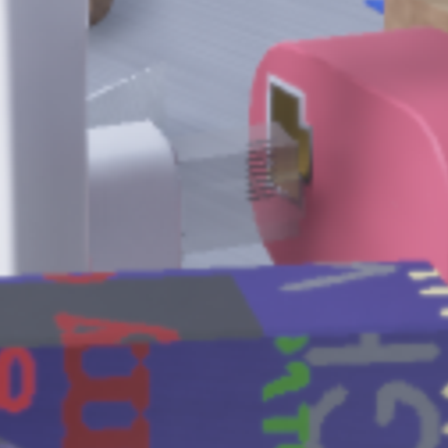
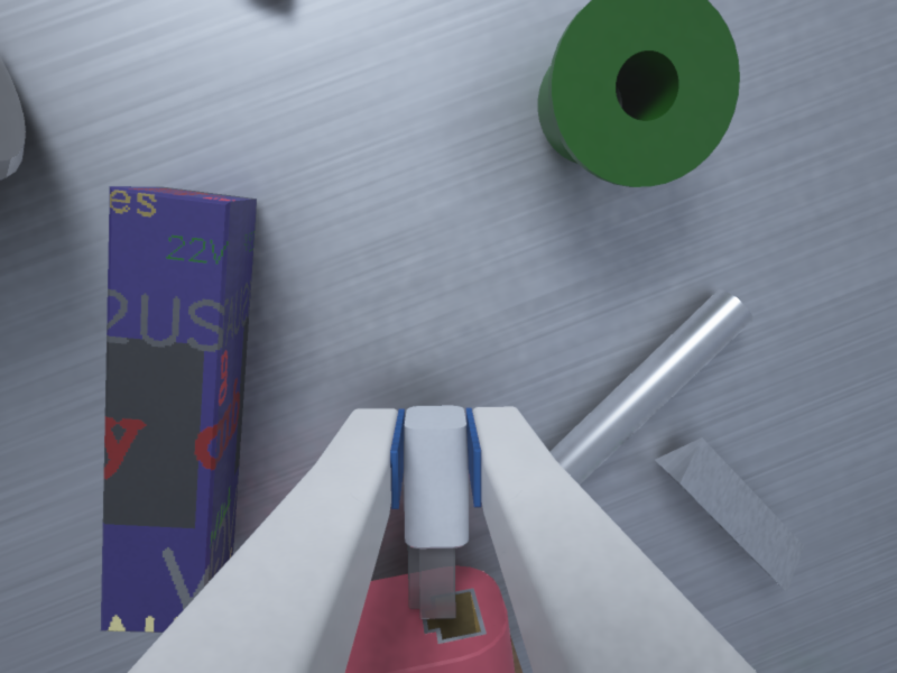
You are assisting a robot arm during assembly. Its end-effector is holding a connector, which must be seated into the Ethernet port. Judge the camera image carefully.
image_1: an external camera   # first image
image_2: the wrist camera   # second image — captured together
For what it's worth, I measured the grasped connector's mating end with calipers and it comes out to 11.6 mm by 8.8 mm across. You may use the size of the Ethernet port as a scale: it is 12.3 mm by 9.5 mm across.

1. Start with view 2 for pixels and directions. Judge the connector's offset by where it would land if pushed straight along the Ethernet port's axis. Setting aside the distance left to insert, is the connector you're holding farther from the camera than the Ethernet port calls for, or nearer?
Farther

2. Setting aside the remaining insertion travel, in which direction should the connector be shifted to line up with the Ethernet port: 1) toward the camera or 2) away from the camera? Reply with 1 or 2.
1

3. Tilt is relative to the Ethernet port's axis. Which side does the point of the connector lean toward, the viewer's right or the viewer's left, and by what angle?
The viewer's left, 8°

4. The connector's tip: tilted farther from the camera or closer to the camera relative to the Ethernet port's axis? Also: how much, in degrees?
Closer, 4°
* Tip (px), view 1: [289, 178]
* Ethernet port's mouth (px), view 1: [285, 140]
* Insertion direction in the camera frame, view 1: [0.94, -0.07, 0.34]
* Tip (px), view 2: [437, 602]
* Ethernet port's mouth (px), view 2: [457, 614]
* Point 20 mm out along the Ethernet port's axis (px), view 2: [442, 520]
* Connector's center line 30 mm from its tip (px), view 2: [435, 454]
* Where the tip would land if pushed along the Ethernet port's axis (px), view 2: [438, 606]
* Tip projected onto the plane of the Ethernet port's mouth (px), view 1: [297, 177]

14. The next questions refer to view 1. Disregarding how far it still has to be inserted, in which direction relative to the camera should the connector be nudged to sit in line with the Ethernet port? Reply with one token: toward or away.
away

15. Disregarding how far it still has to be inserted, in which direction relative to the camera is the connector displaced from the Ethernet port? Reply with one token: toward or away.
toward
